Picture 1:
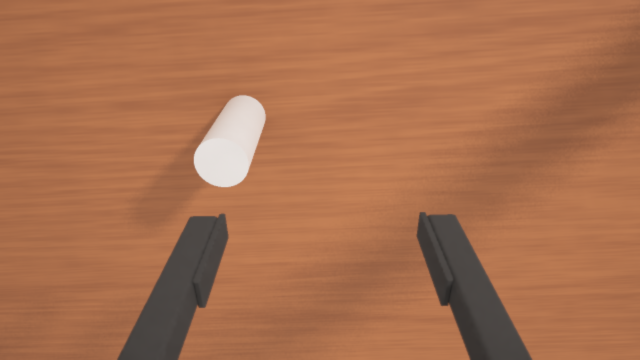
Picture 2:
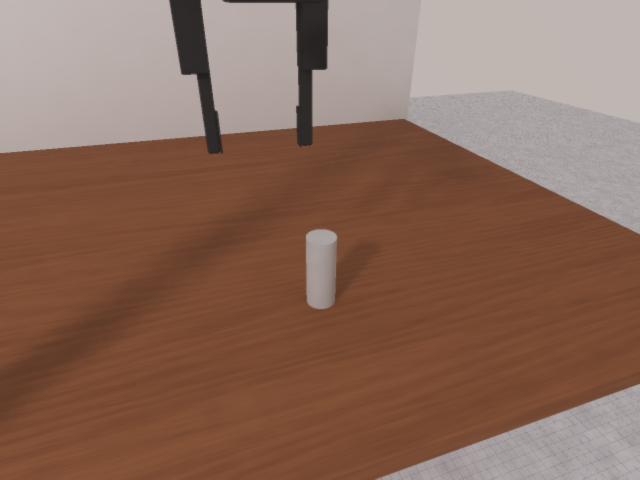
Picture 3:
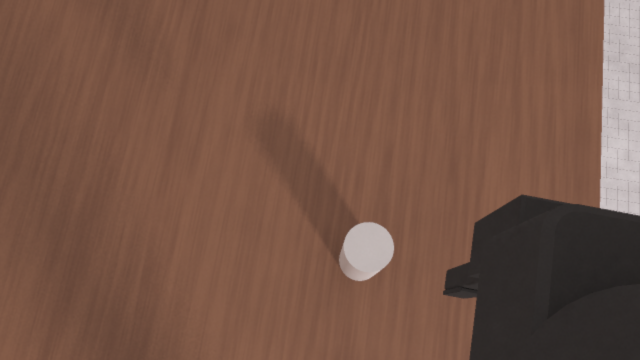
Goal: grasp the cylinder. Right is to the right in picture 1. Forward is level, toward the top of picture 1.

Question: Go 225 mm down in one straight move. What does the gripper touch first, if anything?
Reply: The table
